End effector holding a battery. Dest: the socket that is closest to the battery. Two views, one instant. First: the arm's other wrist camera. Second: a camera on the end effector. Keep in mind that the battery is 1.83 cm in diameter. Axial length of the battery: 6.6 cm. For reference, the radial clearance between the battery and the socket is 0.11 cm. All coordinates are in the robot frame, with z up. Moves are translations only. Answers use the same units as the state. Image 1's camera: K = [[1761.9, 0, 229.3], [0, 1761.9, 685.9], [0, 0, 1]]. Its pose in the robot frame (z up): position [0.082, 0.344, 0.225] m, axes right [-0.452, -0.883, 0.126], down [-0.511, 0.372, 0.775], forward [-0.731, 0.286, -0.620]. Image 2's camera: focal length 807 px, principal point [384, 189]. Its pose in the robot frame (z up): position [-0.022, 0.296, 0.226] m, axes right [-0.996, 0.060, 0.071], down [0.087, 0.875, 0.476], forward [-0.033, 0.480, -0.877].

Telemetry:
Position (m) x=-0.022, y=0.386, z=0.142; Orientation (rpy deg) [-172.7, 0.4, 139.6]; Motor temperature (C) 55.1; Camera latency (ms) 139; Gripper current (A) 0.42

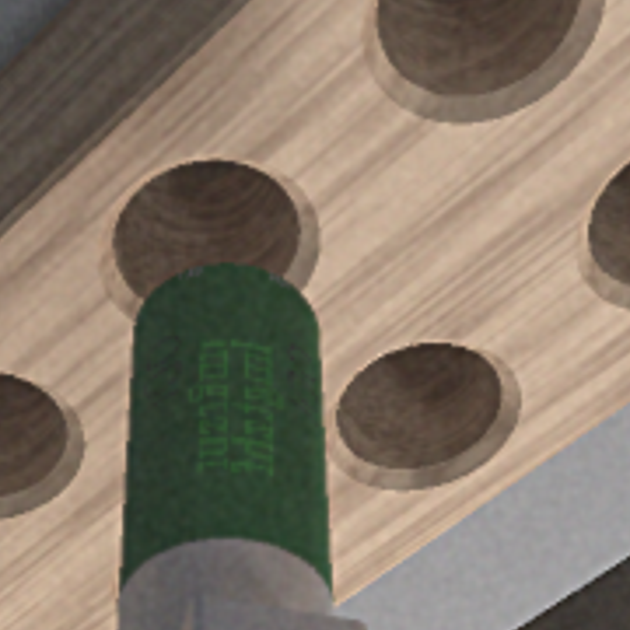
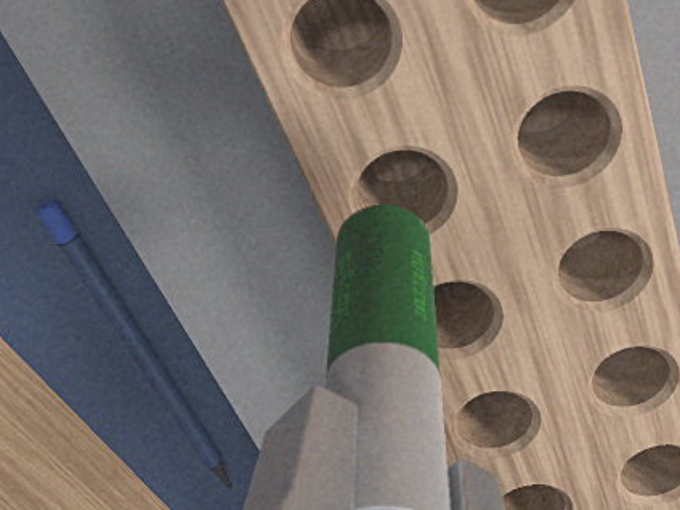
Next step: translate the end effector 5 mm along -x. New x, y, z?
x=-0.027, y=0.386, z=0.142
